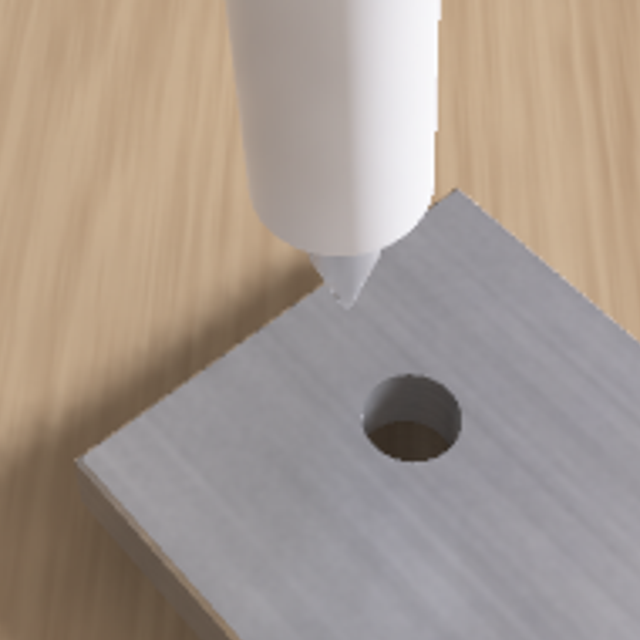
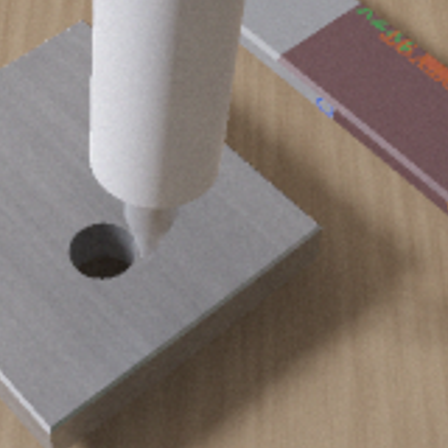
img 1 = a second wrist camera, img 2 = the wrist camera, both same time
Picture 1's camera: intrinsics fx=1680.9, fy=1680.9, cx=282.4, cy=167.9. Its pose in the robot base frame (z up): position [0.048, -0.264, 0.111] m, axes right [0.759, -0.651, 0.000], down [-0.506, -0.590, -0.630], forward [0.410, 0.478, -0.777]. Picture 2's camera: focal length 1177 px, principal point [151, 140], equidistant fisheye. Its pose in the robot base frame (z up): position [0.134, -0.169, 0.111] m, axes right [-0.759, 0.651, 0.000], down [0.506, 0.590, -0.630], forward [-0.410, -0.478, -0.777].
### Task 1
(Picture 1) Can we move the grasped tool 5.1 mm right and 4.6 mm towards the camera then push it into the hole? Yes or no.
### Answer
No. Tilt the grasped tool's rear end 3° right and 3° away from the camera, pivoting on its bottom. Then make that move, and guide it straight in.
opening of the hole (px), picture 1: [411, 417]
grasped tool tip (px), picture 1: [346, 304]
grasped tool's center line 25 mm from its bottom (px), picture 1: [335, 75]
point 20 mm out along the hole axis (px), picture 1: [431, 247]
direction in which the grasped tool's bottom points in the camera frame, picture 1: [0.06, 0.59, 0.81]
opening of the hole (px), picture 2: [102, 250]
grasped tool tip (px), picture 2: [146, 258]
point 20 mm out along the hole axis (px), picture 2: [95, 128]
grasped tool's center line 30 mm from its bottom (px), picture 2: [166, 29]
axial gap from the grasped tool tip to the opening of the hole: 6.4 mm
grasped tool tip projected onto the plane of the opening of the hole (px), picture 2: [146, 293]
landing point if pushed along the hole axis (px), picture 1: [343, 355]
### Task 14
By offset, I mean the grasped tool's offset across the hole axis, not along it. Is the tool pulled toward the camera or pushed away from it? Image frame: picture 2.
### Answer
pulled
